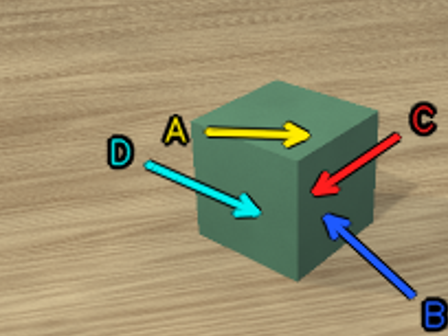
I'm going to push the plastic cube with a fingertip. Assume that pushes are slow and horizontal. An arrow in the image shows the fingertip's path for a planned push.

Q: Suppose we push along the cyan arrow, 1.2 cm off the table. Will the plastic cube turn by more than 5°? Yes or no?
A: Yes

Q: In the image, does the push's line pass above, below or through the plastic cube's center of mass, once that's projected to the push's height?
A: Below it

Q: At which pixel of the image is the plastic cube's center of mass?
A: [286, 174]

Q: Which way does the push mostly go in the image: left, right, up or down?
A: right

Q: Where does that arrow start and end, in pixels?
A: From [148, 164] to [256, 212]
